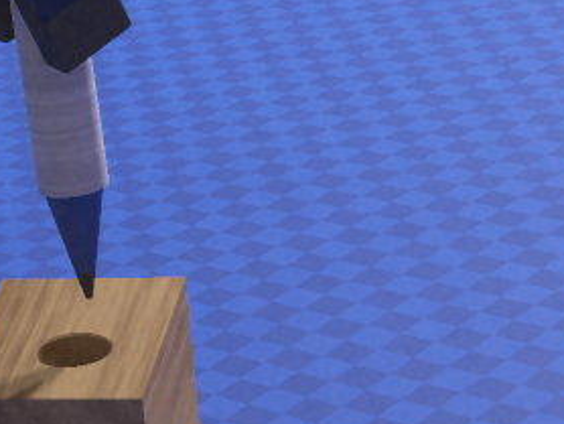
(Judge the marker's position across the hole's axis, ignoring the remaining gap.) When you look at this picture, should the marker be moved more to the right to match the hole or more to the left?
left
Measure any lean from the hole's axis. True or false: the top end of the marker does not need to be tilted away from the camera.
True
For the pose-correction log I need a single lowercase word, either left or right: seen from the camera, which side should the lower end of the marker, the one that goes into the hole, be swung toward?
left
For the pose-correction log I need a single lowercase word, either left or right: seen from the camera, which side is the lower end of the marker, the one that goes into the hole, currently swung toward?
right
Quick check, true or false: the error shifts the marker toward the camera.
False
